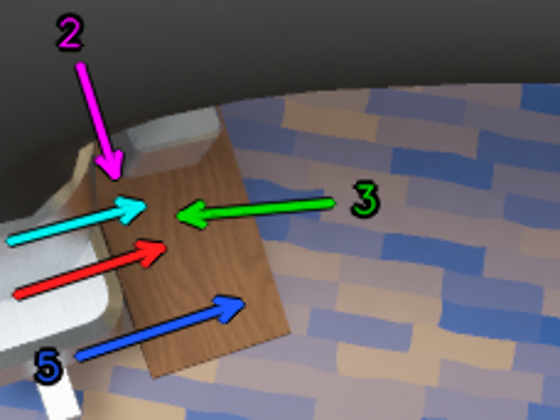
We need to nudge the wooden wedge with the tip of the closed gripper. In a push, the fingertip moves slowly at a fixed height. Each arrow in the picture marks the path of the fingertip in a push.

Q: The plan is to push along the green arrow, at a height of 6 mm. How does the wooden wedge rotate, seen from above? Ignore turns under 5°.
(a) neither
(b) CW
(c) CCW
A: a
